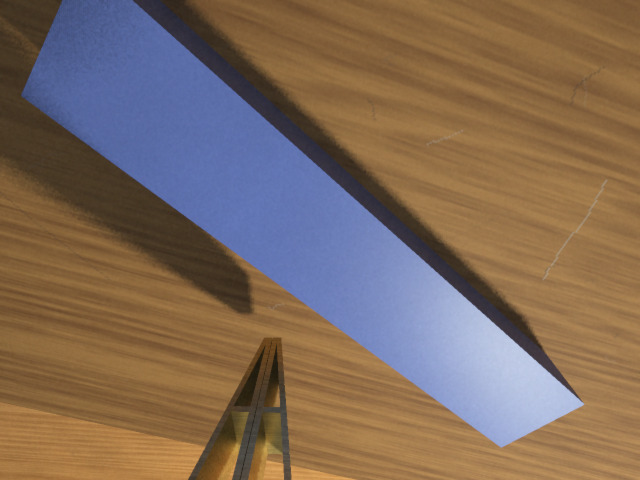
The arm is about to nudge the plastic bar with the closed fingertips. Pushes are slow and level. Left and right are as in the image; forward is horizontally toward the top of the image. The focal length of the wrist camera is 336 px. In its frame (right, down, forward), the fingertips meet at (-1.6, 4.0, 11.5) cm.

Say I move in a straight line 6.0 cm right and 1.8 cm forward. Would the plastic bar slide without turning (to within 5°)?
No.
